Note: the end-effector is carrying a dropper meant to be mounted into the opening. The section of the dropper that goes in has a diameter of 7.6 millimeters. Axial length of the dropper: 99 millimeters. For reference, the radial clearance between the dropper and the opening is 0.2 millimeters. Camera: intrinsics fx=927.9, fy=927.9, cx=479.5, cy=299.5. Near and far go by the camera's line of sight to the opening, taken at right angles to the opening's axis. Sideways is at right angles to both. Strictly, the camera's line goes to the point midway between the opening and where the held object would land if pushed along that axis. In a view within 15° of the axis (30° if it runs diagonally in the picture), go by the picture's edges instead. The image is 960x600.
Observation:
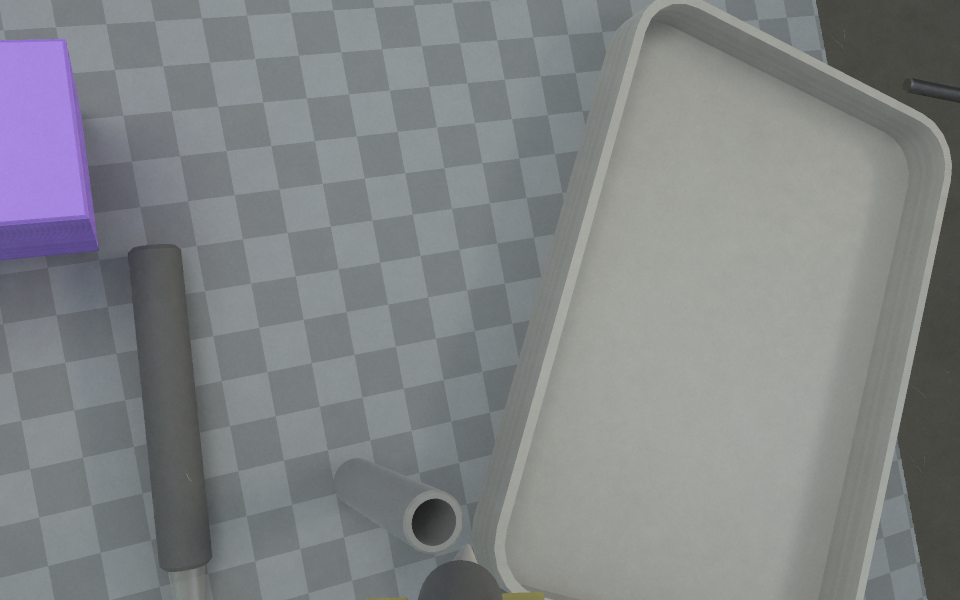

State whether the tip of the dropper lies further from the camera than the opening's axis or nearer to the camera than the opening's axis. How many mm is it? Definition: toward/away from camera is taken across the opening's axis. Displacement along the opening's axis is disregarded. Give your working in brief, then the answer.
Tip at [466, 548], opening at [434, 522]
Gap along the axis ≈ 9.0 mm
Pushed straight in, it lands at [449, 538]
Its miss has a component of 21.1 px further from the camera
Scale that way ≈ 5.46 px/mm
Offset = 21.1 / 5.46 = 3.9 mm
Answer: Further, 3.9 mm

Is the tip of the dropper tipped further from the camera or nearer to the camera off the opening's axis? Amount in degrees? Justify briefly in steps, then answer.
Tip at [466, 548]
20 mm back along its center line: [463, 578]
If it were straight, that would be at [513, 574]
The difference has a component of 39.4 px nearer to the camera
At about 6.46 px/mm, that's 39.4 / 6.46 = 6.1 mm
Its tail end leans asin(6.1 / 20) = 18° that way, so its tip points further from the camera
Answer: Further, 18 degrees
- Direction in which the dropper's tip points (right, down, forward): [0.01, 0.05, 1.00]
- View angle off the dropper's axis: 12 degrees
